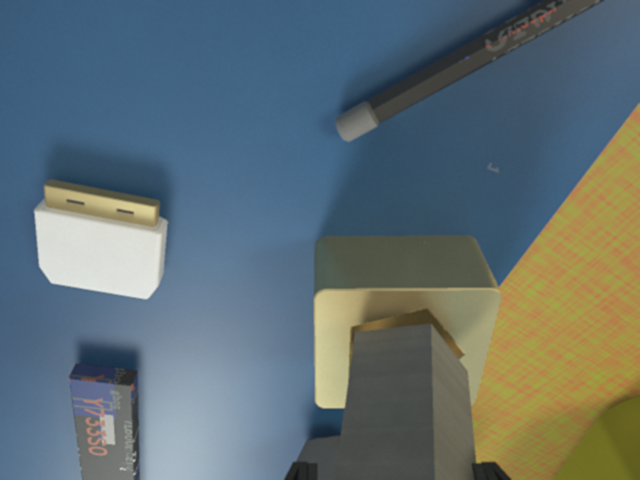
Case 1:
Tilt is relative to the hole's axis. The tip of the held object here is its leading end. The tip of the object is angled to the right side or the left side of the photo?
It is angled to the right side.
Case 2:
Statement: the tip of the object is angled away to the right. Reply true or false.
true
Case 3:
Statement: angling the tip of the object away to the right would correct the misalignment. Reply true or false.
false
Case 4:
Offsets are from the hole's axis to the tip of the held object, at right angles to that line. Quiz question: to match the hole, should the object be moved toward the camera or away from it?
Away from it
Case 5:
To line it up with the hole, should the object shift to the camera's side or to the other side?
the other side
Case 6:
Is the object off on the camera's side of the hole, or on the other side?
the camera's side
